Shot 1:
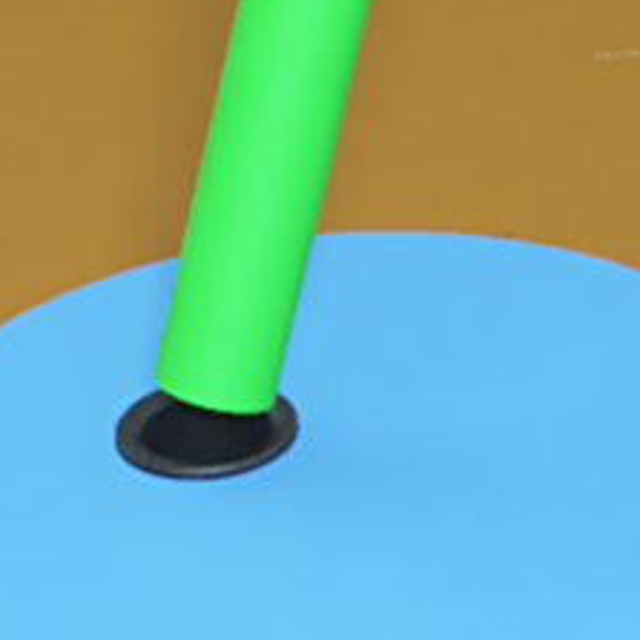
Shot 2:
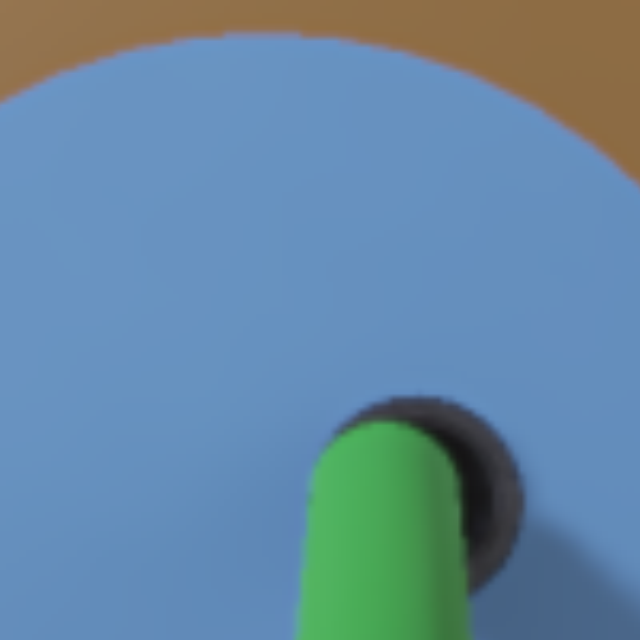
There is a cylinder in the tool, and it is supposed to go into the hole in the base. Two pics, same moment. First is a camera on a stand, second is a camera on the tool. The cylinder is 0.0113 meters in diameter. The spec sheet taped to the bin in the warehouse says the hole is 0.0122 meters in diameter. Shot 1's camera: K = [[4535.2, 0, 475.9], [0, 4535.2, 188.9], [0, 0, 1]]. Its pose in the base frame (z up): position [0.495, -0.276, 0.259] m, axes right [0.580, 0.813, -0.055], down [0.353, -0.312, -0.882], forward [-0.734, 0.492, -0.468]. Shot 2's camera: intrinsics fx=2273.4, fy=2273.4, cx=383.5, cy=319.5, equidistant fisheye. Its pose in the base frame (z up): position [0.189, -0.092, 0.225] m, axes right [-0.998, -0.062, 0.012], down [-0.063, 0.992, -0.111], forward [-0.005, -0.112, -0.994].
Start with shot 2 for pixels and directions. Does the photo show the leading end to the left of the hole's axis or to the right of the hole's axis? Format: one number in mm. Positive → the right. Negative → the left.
-2.6
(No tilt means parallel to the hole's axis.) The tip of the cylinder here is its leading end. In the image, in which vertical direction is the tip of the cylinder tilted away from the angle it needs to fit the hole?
Up
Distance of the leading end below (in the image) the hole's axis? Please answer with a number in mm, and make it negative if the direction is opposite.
-0.5
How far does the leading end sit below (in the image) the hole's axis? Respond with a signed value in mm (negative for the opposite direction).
-0.5
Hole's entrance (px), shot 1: (205, 422)
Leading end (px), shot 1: (213, 388)
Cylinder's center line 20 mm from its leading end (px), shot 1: (262, 180)
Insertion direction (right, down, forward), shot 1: [0.05, 0.88, 0.47]
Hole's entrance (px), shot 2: (416, 502)
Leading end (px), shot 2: (383, 493)
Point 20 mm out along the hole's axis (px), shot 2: (424, 493)
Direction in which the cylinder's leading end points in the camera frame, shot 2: [0.00, -0.25, 0.97]
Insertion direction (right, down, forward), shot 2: [-0.01, 0.11, 0.99]
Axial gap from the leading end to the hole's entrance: 4.9 mm
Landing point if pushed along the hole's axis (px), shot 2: (383, 495)
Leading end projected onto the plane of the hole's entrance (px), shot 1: (218, 435)
